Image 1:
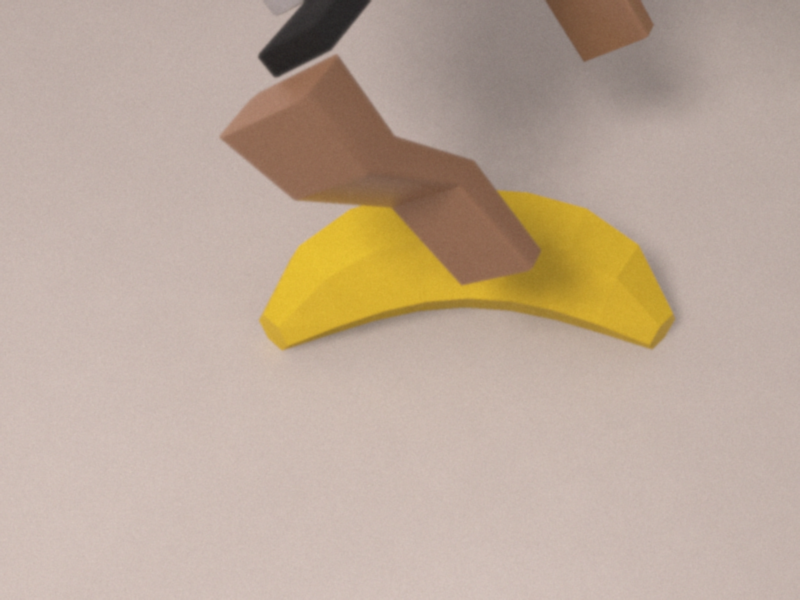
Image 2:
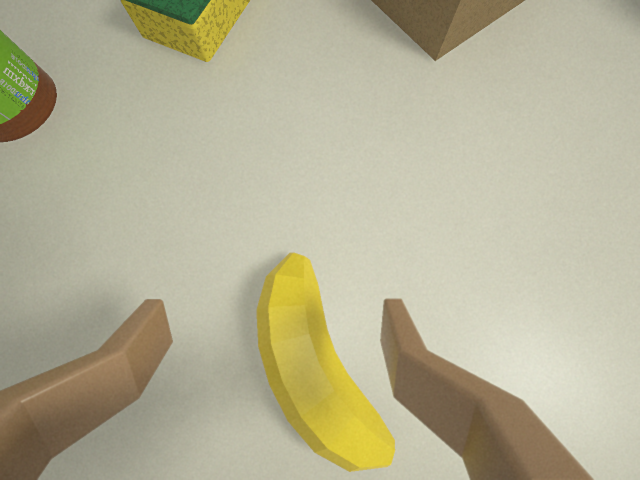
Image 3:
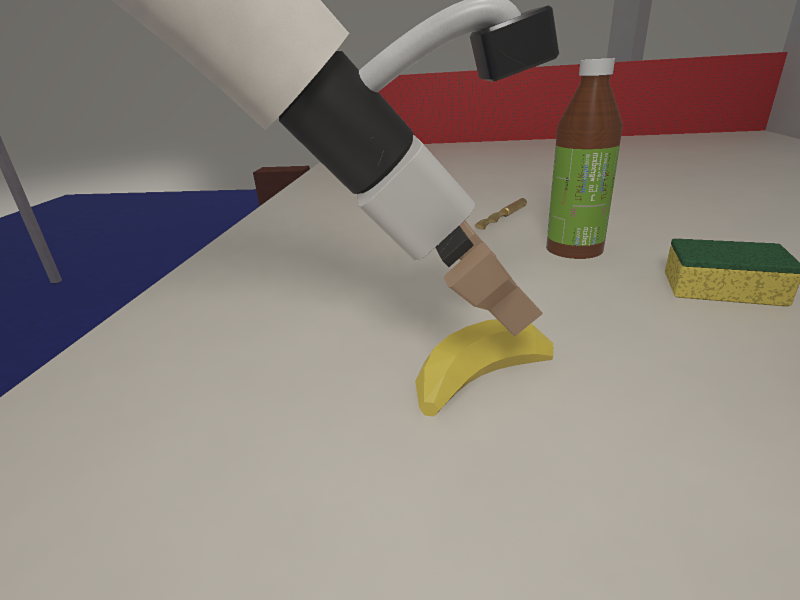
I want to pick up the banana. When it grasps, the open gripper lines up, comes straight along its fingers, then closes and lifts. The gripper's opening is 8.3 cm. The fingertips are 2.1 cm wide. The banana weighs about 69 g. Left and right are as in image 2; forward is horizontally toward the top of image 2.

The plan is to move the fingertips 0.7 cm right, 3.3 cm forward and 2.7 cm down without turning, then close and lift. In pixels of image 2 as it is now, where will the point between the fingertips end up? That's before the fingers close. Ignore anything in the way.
[299, 253]

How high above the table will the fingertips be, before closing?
3.0 cm

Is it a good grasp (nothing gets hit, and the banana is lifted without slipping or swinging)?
No
